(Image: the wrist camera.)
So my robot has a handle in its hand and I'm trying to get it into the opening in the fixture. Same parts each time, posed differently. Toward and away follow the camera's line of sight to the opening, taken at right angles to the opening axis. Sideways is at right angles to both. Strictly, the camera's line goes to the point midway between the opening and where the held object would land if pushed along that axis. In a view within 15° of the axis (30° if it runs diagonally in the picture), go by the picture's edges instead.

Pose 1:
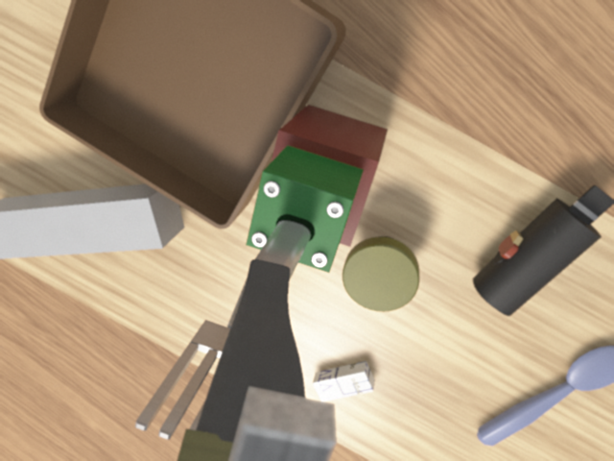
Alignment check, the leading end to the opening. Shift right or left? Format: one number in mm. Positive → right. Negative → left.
0.0

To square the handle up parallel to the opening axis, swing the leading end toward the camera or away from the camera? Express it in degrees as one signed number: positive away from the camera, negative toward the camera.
0
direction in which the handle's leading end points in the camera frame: [0.20, -0.40, 0.89]

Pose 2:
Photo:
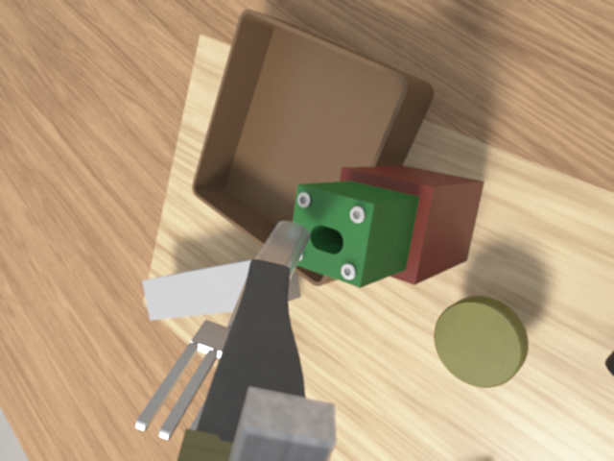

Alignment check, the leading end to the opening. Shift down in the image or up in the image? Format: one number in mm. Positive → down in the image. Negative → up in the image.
6.8

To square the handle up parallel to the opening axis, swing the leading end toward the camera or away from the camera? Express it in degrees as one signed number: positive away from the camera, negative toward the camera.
-20
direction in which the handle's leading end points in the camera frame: [0.20, -0.40, 0.89]

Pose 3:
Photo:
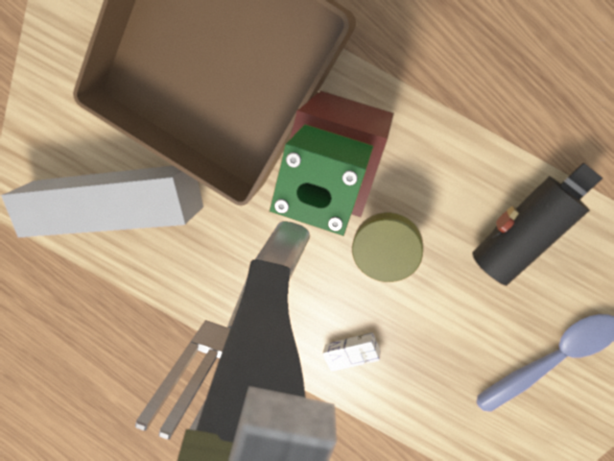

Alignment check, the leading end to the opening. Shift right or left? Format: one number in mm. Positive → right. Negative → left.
0.1

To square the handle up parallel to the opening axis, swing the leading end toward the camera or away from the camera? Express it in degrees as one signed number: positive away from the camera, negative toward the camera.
0
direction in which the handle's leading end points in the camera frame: [0.20, -0.40, 0.89]

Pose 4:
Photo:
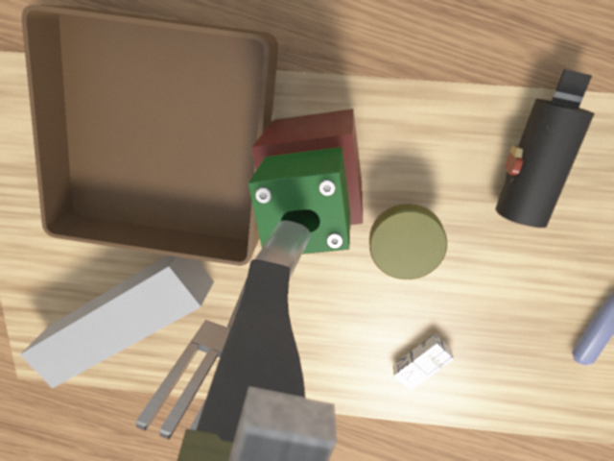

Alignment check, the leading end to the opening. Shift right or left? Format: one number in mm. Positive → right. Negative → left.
1.2

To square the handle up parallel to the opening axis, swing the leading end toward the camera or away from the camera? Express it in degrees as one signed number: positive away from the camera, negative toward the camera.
2
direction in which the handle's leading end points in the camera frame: [0.20, -0.40, 0.89]

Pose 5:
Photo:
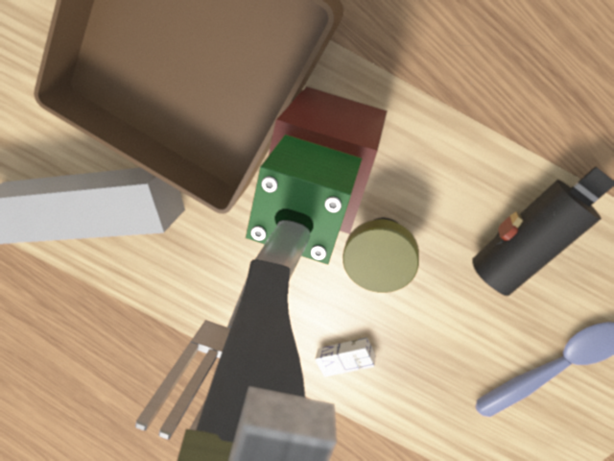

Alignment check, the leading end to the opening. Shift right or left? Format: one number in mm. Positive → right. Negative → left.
-1.6

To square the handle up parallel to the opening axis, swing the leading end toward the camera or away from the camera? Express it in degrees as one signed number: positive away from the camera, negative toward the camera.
-4
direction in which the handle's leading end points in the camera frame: [0.20, -0.40, 0.89]
